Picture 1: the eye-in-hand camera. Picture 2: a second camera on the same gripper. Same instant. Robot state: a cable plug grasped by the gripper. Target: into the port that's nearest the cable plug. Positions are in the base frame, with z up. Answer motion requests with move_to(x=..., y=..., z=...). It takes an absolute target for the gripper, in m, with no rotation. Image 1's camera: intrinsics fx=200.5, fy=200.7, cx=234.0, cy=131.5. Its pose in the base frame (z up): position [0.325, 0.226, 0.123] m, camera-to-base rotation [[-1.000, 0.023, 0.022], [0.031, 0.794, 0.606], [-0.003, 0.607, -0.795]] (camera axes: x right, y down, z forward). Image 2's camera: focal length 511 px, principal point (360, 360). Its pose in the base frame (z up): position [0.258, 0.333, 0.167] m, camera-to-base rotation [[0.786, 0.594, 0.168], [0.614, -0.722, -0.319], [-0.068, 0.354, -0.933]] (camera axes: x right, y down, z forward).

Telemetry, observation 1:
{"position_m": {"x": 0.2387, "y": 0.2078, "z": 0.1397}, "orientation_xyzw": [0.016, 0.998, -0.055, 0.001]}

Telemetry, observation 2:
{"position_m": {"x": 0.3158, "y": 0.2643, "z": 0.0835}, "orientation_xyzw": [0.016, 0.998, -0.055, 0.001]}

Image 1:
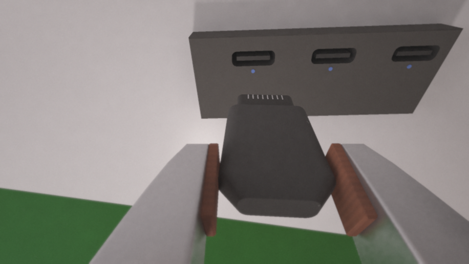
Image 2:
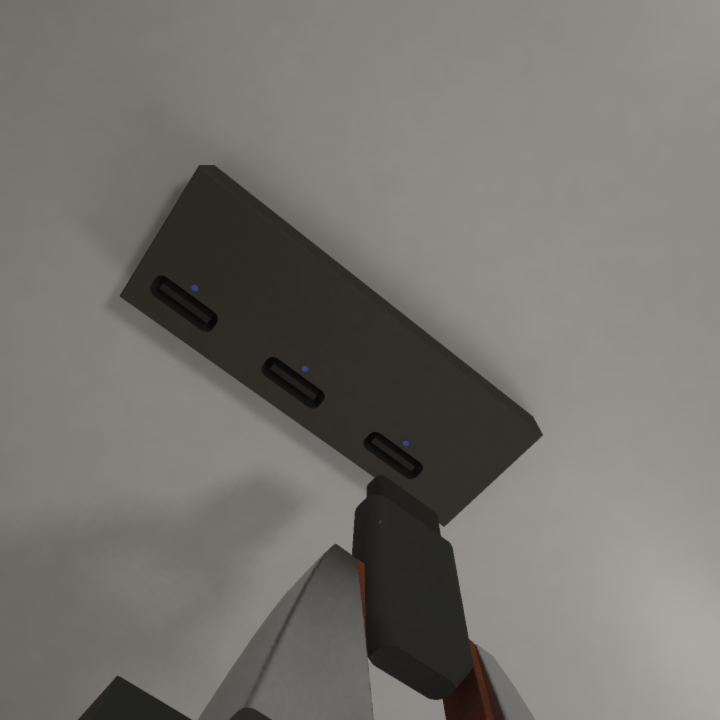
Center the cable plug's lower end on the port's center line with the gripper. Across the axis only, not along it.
move_to(x=0.3179, y=0.2573, z=0.0835)
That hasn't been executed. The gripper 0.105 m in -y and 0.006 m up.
move_to(x=0.3158, y=0.1593, z=0.0895)
